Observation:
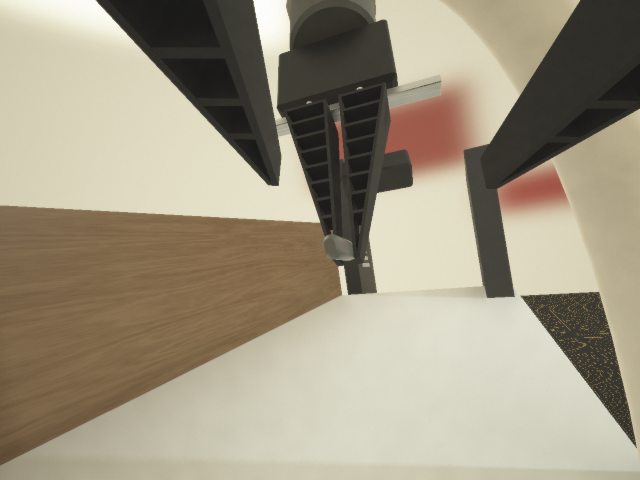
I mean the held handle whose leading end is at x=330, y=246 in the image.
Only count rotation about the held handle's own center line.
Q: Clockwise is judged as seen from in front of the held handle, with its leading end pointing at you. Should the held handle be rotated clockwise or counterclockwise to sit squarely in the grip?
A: clockwise

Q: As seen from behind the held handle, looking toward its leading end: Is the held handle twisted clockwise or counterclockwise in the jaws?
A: clockwise

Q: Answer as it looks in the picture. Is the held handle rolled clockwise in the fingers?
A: no
